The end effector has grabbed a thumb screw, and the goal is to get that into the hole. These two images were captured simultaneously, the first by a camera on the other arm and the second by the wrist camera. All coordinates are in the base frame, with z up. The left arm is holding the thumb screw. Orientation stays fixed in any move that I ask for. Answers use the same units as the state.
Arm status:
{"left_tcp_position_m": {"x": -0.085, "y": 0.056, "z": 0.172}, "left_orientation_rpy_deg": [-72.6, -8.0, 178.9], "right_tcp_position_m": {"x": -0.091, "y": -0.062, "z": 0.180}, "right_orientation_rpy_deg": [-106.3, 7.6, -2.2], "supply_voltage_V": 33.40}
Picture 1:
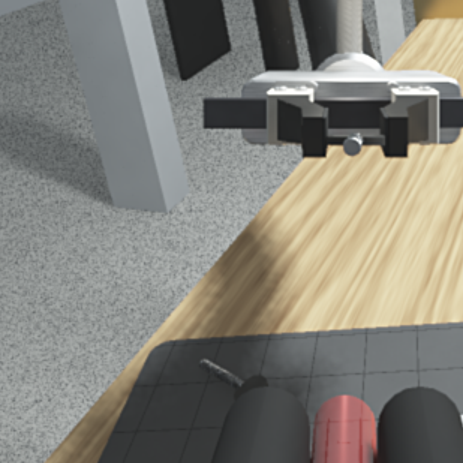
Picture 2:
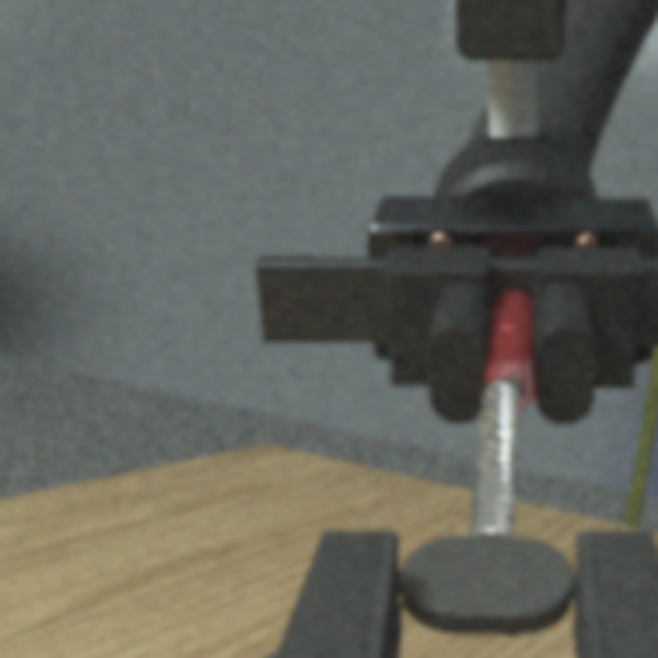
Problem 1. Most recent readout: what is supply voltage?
33.40 V
